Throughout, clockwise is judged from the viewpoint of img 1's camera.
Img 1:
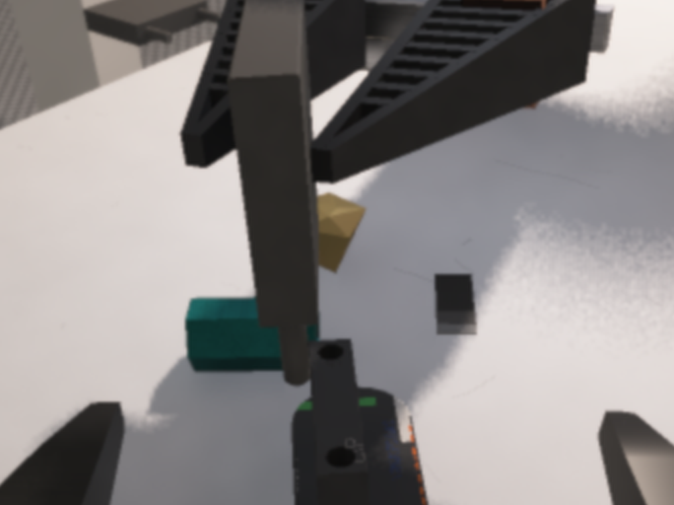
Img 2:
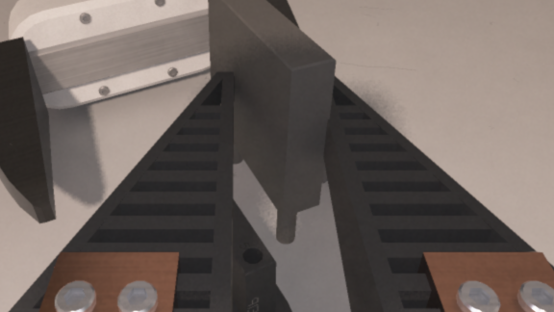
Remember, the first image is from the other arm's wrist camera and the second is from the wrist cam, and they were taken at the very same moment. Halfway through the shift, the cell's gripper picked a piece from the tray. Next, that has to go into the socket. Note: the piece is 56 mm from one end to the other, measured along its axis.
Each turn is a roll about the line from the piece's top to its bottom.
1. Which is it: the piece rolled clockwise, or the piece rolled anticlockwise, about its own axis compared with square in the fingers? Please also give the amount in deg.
24 degrees anticlockwise
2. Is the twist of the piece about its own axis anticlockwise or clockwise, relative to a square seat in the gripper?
anticlockwise
